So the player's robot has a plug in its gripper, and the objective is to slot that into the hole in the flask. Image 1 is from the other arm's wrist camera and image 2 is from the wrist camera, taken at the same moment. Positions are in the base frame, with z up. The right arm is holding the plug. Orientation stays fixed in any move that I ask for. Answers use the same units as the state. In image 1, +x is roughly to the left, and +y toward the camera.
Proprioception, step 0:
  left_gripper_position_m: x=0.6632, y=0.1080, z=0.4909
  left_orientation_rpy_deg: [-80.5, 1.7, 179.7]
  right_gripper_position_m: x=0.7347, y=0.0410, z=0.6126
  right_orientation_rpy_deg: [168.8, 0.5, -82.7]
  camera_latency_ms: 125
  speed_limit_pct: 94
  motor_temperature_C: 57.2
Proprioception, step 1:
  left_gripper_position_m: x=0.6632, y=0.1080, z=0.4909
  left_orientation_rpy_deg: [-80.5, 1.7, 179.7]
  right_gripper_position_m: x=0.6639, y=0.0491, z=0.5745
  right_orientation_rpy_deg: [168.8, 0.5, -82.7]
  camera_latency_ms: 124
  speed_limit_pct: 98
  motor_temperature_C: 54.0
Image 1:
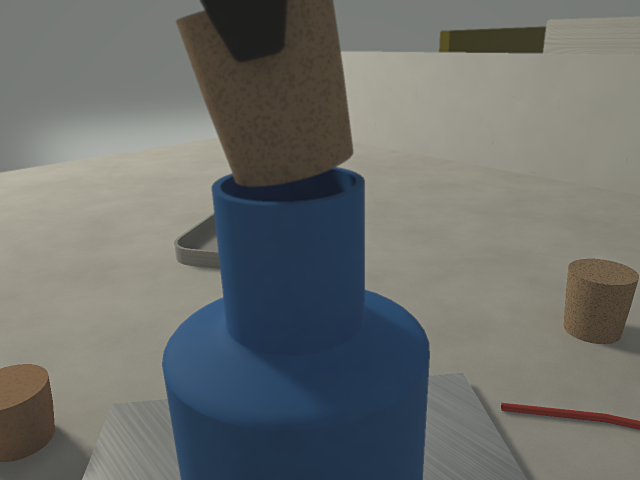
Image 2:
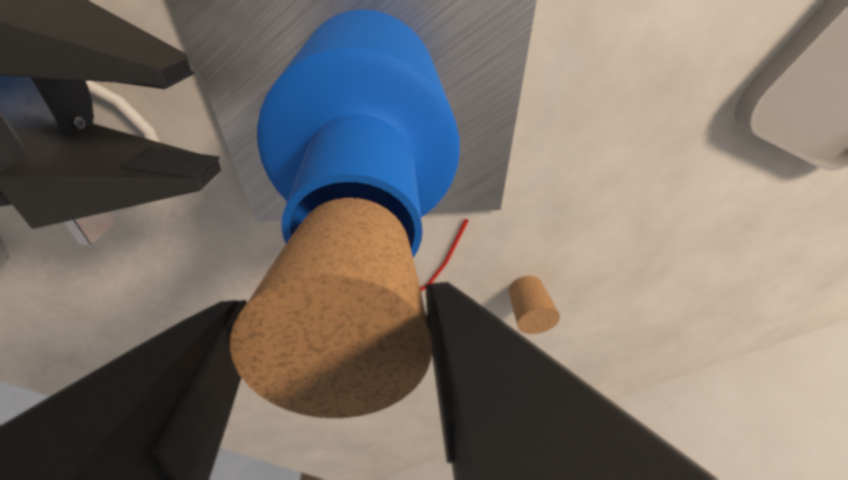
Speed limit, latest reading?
98%
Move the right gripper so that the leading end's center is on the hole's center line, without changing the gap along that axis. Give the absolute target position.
x=0.6655, y=0.0492, z=0.5745
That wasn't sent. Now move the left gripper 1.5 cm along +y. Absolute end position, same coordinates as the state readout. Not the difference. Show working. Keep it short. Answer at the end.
Now at x=0.6632, y=0.1080, z=0.4909
Move by x=0.0000, y=0.0150, z=0.0000
x: 0.6632 + 0.0000 = 0.6632
y: 0.1080 + 0.0150 = 0.1230
z: 0.4909 + 0.0000 = 0.4909
Answer: x=0.6632, y=0.1230, z=0.4909
